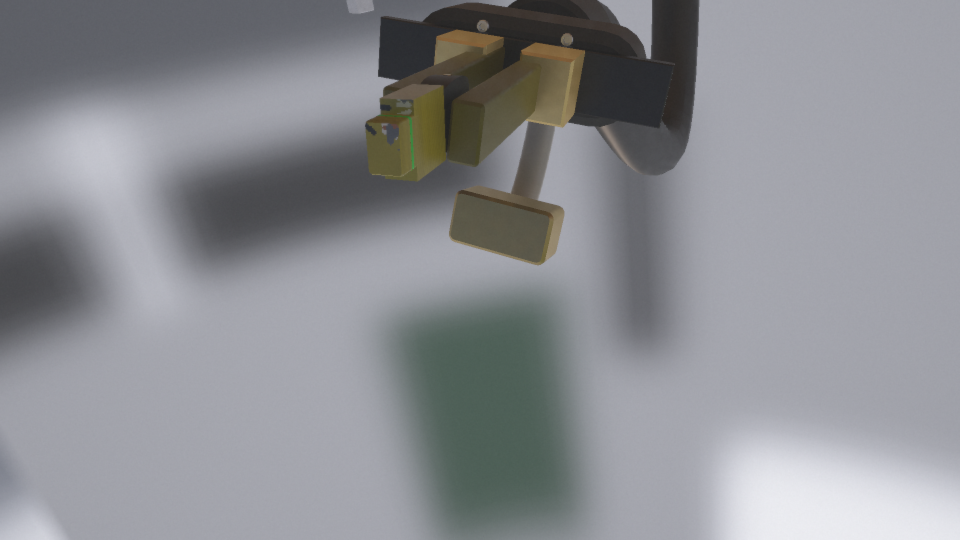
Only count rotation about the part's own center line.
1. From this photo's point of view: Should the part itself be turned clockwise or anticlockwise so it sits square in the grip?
Clockwise
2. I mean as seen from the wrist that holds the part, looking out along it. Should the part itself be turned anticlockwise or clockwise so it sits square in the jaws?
Anticlockwise
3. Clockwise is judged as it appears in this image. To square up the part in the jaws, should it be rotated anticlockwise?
No
